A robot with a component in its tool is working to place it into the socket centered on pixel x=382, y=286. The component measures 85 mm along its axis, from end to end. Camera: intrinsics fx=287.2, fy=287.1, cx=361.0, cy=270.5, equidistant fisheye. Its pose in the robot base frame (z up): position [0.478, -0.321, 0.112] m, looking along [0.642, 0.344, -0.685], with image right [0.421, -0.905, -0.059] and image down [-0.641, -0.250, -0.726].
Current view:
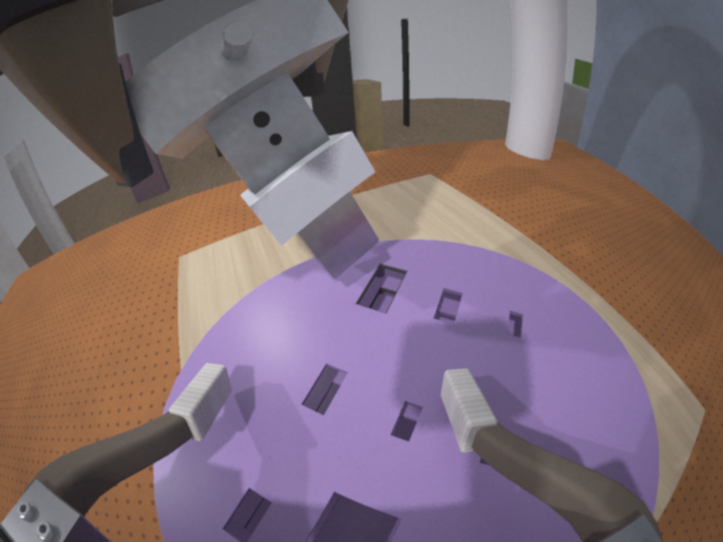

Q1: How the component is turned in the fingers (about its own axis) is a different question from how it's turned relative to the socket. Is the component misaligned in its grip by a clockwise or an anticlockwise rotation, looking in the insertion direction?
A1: Clockwise
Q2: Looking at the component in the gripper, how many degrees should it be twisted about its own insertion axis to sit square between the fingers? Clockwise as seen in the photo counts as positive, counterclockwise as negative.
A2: -33°
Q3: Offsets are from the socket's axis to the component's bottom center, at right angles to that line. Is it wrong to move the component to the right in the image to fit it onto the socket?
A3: No
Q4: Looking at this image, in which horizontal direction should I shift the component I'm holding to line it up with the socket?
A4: To the right.
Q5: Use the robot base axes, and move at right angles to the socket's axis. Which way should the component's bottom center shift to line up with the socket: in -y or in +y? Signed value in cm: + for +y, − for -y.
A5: -1.20
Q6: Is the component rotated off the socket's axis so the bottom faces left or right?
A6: Right
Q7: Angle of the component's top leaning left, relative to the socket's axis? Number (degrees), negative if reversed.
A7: 25
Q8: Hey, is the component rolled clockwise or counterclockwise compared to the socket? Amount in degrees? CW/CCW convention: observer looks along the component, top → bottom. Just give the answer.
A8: Clockwise, 32 degrees
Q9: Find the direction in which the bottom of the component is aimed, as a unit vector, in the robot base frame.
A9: [0.12, -0.41, -0.90]
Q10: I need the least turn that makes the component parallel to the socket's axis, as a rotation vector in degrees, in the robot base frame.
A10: [24, 7, 0]
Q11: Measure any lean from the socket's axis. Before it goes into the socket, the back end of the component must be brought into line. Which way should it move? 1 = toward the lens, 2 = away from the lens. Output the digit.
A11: 1
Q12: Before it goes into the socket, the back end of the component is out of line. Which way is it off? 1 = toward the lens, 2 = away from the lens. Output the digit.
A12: 2
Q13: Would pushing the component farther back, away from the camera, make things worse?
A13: Yes
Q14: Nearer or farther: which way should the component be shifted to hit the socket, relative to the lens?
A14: Nearer
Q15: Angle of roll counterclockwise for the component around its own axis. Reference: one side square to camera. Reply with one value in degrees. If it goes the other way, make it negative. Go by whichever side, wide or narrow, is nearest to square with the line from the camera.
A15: 11
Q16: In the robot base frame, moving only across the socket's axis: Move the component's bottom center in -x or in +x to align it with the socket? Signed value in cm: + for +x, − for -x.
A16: 0.14
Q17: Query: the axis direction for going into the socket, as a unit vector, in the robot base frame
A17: [0.00, 0.00, -1.00]
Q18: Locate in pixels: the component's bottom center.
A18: (351,256)
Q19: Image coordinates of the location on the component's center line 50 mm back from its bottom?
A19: (272,143)
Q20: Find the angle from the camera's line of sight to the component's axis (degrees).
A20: 60 degrees
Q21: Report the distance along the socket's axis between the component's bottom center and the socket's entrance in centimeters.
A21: 1.34 cm
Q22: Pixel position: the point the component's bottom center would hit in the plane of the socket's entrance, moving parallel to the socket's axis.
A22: (354,281)
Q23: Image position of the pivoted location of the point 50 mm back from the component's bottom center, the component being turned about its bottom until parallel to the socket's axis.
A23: (337,122)
